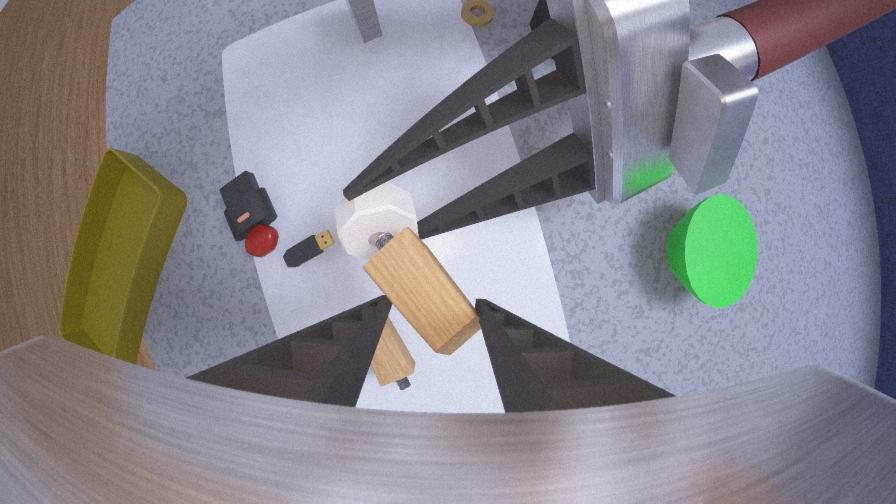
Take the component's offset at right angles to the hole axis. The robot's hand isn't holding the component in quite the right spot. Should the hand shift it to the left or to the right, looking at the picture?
It should shift it to the left.

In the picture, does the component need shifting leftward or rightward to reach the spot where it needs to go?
It needs shifting leftward.

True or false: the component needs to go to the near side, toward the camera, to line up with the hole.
False

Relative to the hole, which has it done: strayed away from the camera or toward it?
toward

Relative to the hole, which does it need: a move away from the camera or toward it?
away

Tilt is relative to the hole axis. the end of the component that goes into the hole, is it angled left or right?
left
